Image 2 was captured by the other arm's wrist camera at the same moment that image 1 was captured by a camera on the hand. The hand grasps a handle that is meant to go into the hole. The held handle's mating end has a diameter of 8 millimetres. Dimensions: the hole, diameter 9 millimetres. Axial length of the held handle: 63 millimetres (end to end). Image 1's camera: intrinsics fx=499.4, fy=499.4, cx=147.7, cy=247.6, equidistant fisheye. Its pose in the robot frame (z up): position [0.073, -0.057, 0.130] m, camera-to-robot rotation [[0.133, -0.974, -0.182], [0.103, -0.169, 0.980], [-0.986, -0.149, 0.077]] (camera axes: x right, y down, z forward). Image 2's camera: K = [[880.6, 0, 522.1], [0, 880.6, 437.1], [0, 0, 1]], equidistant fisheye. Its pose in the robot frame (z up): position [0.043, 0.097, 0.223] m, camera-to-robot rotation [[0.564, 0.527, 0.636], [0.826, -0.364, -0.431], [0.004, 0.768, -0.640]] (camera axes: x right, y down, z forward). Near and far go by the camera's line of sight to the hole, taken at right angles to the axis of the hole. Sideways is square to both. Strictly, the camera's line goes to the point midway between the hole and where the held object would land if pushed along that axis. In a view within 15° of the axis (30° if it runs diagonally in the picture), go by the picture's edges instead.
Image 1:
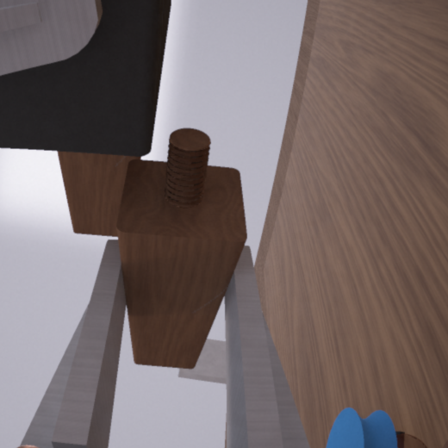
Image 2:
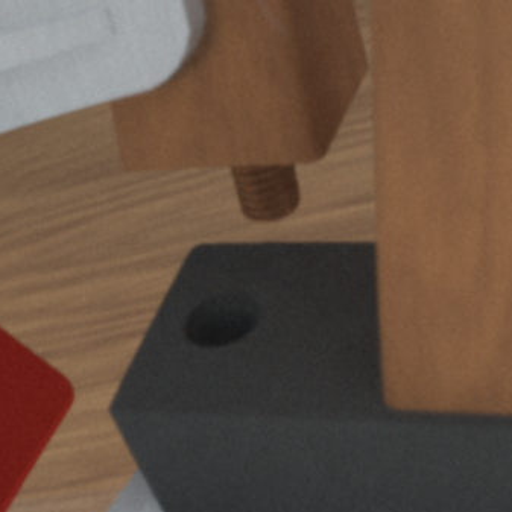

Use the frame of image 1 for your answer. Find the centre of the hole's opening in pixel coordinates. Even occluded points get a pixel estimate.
[76, 127]
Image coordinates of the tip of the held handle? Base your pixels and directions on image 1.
[190, 137]
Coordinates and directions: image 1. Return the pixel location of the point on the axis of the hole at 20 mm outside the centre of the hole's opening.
[80, 209]
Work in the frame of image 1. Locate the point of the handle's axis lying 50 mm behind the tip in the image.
[169, 311]
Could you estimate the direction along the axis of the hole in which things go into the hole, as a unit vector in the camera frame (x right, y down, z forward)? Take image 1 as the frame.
[0.05, -0.73, -0.69]
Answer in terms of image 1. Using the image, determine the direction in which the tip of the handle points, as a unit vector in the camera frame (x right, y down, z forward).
[0.05, -0.73, -0.69]
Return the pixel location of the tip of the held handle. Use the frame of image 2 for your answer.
[271, 206]
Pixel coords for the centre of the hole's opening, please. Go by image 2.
[222, 318]
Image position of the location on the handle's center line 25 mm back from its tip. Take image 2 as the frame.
[231, 27]
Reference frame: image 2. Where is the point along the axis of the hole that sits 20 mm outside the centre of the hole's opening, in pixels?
[173, 165]
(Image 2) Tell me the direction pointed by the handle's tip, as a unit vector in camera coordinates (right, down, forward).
[0.02, 0.65, 0.76]
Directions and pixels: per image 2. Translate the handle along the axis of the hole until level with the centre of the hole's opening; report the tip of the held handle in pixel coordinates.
[272, 207]
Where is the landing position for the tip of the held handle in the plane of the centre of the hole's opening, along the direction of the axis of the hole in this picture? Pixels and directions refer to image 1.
[190, 136]
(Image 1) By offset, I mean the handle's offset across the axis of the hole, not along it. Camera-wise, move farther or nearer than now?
Farther
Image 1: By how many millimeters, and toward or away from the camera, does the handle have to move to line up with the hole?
2.3 mm away from the camera.
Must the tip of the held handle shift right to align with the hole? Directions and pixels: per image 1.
no
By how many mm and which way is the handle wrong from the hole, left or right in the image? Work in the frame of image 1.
21.1 mm right
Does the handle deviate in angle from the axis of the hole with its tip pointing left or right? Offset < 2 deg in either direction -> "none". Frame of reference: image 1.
none
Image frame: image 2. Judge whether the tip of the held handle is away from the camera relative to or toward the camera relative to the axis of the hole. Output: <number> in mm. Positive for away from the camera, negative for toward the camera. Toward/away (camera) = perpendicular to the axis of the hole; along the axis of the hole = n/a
+19.1
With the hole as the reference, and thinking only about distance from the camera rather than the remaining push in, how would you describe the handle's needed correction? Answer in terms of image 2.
Closer to the camera
